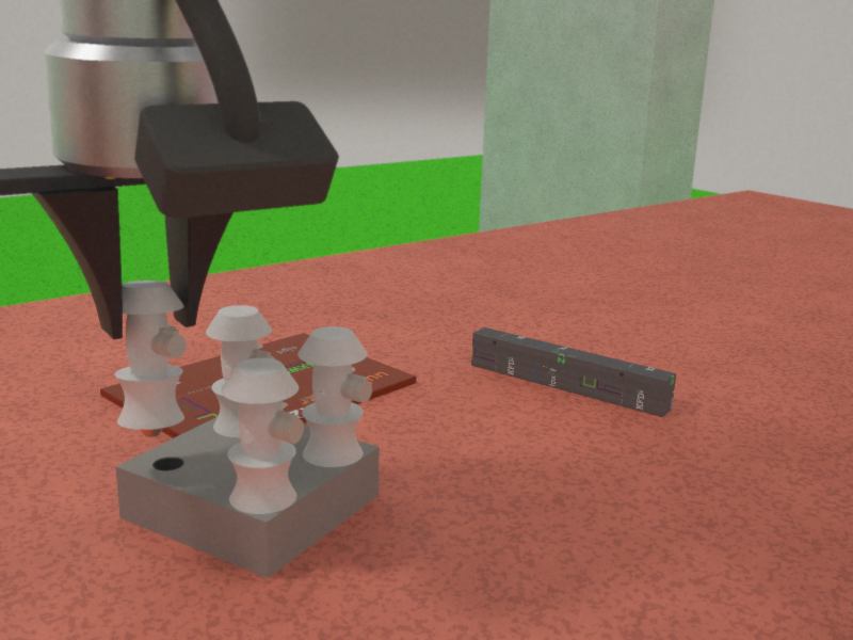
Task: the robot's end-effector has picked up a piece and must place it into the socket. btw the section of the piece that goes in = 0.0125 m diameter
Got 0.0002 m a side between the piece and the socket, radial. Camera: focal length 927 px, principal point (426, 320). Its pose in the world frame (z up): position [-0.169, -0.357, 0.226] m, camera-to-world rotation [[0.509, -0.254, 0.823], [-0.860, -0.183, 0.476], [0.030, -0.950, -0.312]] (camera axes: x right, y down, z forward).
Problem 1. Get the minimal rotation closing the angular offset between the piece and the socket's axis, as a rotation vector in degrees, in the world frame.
[4, -5, 0]

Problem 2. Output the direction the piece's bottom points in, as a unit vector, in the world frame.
[-0.09, -0.06, -0.99]

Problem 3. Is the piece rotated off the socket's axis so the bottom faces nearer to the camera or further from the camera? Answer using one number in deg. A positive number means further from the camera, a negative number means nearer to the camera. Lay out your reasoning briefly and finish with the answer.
If it were straight, the piece would be seen about 65° from end-on
It's seen about 72° from end-on
Its rear end leans 72 - 65 = 7° further from the camera, so its bottom points nearer to the camera
=> -7

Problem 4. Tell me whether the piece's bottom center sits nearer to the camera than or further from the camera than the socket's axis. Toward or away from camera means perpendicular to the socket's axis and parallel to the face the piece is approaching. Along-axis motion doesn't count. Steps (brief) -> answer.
Bottom at (151, 434), socket at (168, 463)
Gap along the axis ≈ 18.8 mm
Pushed straight in, it lands at (154, 472)
Its miss has a component of 7.7 px nearer to the camera
Scale that way ≈ 1.0 px/mm
Offset = 7.7 / 1.0 = 7.7 mm
=> nearer

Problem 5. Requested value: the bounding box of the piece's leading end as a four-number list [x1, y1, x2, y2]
[144, 432, 158, 437]

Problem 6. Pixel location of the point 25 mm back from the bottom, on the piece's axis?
(149, 380)

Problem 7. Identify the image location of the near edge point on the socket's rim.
(168, 470)

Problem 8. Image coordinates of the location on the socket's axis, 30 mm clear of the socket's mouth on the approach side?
(164, 403)

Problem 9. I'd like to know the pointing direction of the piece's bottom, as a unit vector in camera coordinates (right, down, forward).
[-0.02, 0.98, 0.21]

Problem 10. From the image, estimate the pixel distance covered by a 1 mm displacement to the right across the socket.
2.3

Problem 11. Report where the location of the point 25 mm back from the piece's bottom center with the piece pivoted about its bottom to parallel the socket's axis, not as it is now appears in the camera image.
(148, 382)
